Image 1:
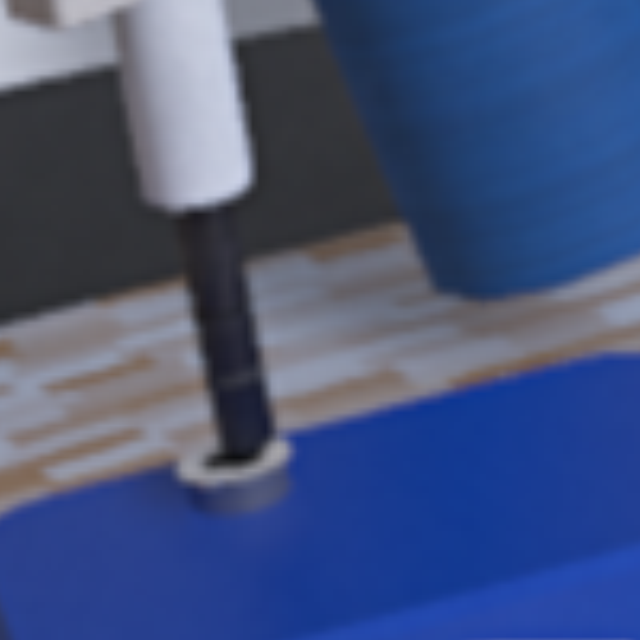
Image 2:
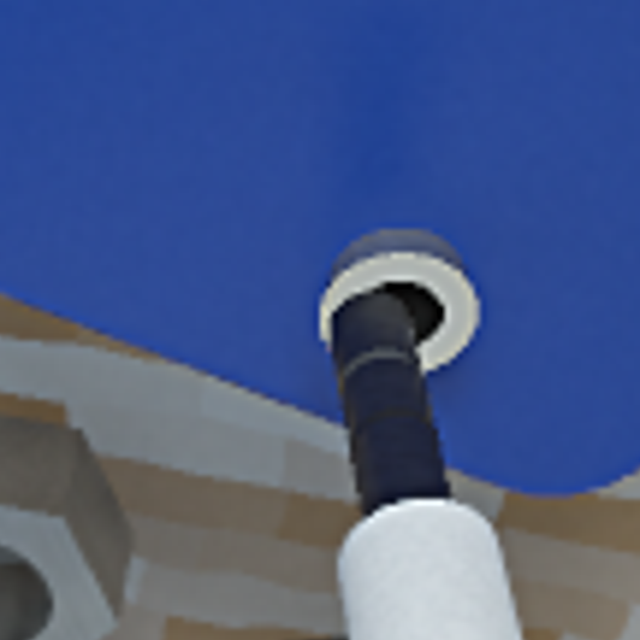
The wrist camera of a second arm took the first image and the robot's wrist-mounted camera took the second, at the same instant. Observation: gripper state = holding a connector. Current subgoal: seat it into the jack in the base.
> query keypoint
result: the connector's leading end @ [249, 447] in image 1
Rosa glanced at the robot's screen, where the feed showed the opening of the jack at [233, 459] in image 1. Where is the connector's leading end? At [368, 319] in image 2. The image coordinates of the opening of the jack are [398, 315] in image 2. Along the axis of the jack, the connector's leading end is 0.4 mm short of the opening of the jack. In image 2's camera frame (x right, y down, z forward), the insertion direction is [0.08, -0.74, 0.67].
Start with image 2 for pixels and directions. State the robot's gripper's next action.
Tilt the connector's rear end 5 deg left and 5 deg away from the camera, pivoting on its leading end. Shift the connector 0.0023 m right. Then guide it straight in.
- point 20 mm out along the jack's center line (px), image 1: [198, 277]
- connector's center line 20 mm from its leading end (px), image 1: [215, 275]
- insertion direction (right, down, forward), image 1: [0.11, 0.90, 0.42]
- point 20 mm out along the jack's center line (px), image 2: [406, 492]
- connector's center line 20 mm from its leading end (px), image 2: [399, 473]
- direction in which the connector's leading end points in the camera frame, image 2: [-0.01, -0.67, 0.74]
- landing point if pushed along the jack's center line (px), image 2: [367, 315]
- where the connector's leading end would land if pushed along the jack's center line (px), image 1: [249, 451]
